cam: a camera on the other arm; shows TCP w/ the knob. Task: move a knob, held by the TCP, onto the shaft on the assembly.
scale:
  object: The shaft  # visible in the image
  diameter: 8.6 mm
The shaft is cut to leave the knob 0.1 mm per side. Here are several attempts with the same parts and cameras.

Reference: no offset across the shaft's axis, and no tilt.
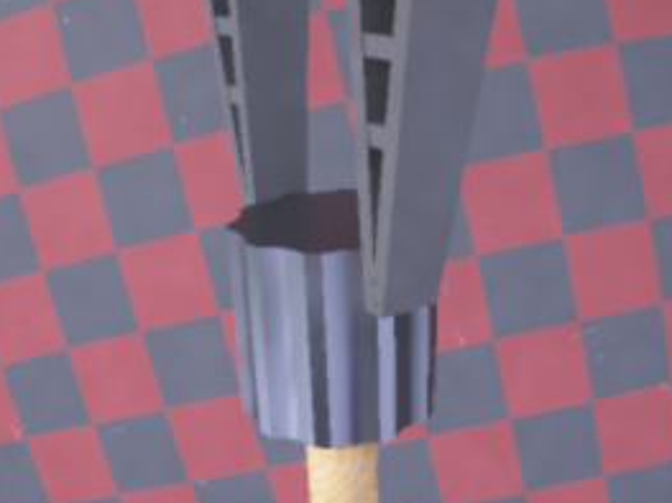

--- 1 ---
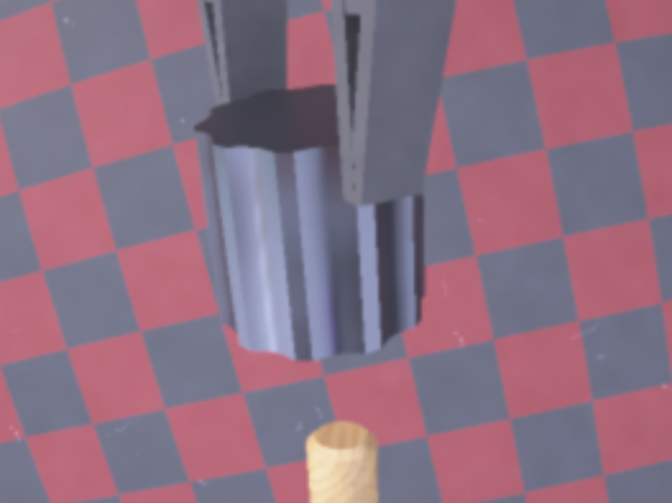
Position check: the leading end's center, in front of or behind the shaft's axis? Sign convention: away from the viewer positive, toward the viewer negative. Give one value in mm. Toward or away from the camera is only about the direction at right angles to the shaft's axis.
-0.8

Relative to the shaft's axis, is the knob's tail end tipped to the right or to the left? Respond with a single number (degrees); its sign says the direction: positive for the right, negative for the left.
-2
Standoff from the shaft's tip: 17.8 mm

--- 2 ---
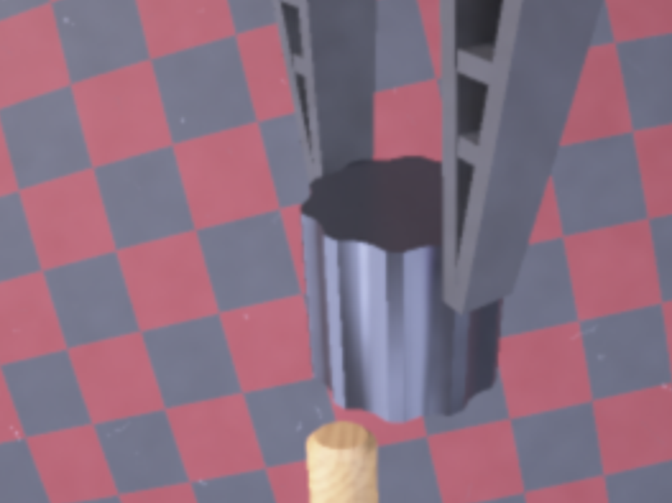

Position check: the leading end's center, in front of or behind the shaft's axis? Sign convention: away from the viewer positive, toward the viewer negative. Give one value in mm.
5.0

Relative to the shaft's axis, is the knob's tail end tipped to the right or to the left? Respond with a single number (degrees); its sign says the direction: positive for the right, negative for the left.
0
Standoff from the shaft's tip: 7.6 mm

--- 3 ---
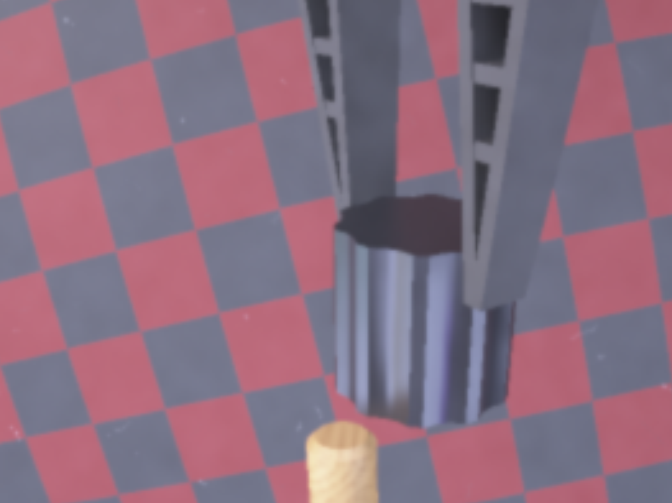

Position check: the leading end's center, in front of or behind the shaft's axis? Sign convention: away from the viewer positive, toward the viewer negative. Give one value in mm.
11.1

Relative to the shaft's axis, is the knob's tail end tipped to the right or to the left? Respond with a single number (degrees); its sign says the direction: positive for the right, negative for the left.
1
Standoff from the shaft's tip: 1.3 mm

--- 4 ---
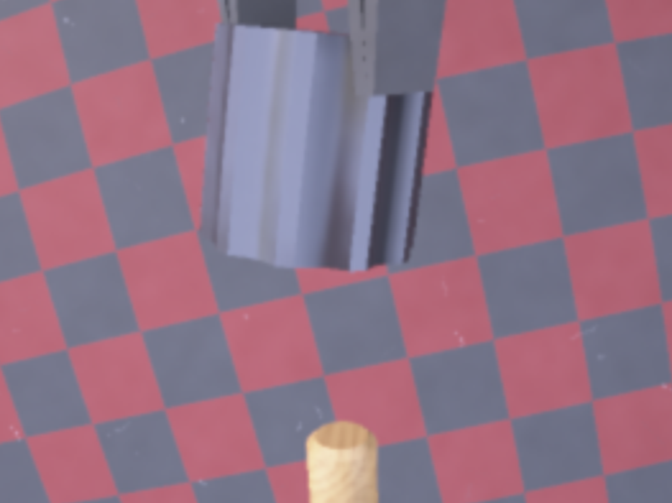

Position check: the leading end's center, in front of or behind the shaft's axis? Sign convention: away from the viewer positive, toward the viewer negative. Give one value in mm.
-1.9

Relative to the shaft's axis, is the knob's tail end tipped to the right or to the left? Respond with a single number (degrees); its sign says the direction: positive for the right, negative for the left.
8
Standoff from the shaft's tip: 26.0 mm

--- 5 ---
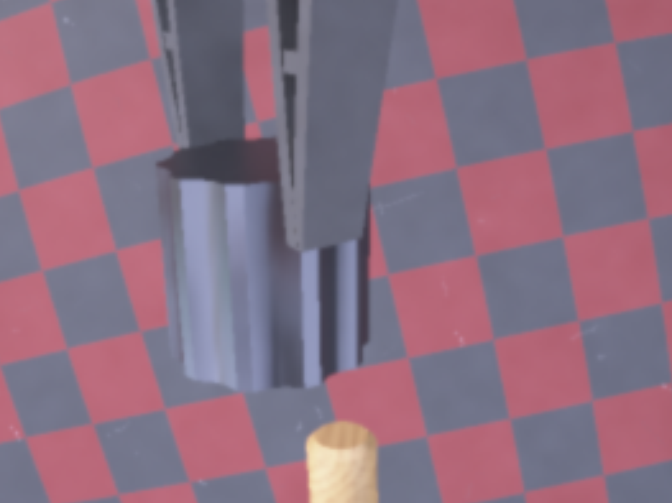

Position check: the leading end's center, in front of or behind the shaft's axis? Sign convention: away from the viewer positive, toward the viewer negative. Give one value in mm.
1.0

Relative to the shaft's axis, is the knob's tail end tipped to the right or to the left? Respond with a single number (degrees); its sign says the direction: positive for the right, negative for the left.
2
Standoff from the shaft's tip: 12.3 mm
